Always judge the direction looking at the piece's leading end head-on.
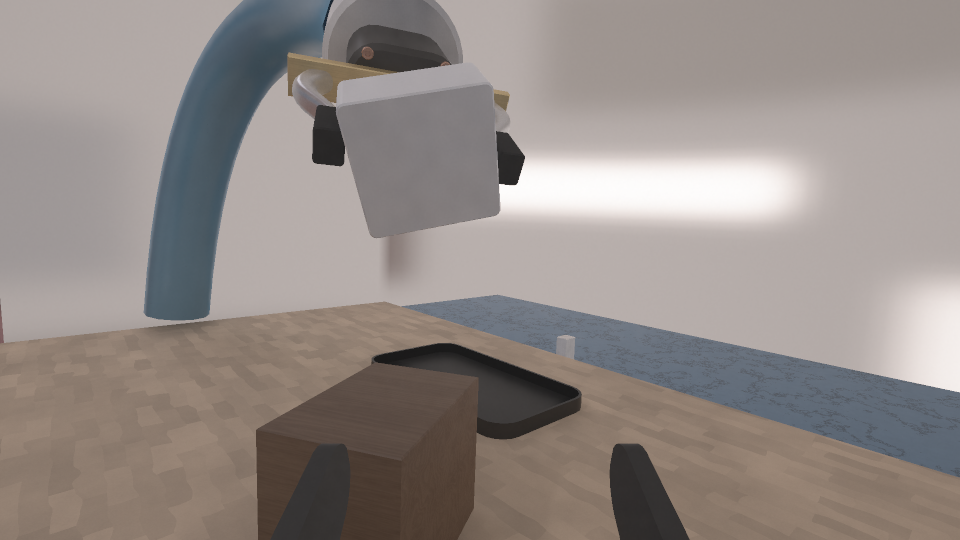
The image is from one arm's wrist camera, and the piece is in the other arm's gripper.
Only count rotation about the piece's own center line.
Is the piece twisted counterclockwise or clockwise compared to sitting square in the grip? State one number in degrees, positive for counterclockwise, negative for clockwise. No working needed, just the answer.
18
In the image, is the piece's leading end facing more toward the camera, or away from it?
toward
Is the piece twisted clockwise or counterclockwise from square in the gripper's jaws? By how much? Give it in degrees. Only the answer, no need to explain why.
18 deg counterclockwise
